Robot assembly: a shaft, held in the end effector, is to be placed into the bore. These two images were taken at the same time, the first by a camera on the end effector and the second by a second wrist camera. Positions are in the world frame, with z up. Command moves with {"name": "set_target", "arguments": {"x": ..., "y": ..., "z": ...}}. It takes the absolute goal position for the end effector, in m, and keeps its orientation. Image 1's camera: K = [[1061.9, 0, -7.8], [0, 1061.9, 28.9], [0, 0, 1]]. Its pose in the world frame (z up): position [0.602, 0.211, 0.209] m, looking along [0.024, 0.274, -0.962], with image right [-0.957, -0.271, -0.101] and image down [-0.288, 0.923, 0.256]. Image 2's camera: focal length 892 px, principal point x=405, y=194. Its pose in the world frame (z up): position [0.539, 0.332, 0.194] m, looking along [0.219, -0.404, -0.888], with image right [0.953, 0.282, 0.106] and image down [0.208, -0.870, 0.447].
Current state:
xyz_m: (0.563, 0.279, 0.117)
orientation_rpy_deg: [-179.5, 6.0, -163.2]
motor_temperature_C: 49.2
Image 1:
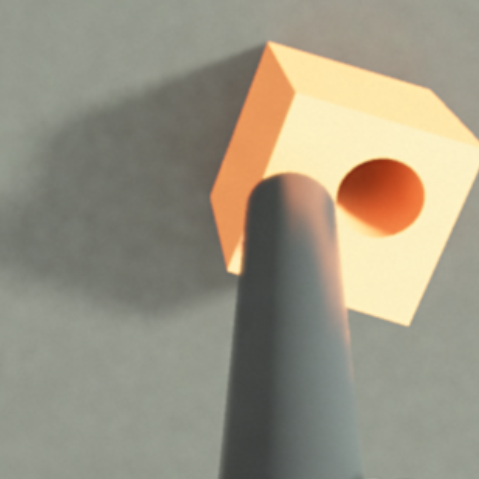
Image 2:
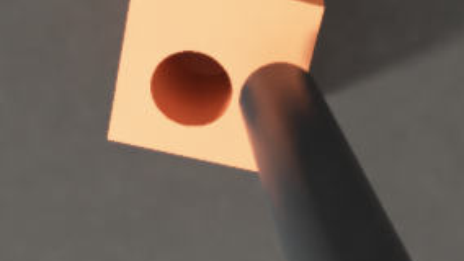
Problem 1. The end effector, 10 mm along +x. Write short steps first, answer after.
Now at (0.563, 0.279, 0.117)
Move by (0.010, 0.000, 0.000)
x: 0.563 + 0.010 = 0.573
y: 0.279 + 0.000 = 0.279
z: 0.117 + 0.000 = 0.117
Answer: {"name": "set_target", "arguments": {"x": 0.573, "y": 0.279, "z": 0.117}}

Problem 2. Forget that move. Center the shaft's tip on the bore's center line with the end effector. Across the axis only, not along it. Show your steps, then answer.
Now at (0.563, 0.279, 0.117)
Move by (-0.016, -0.005, 0.000)
x: 0.563 - 0.016 = 0.547
y: 0.279 - 0.005 = 0.274
z: 0.117 + 0.000 = 0.117
Answer: {"name": "set_target", "arguments": {"x": 0.547, "y": 0.274, "z": 0.117}}
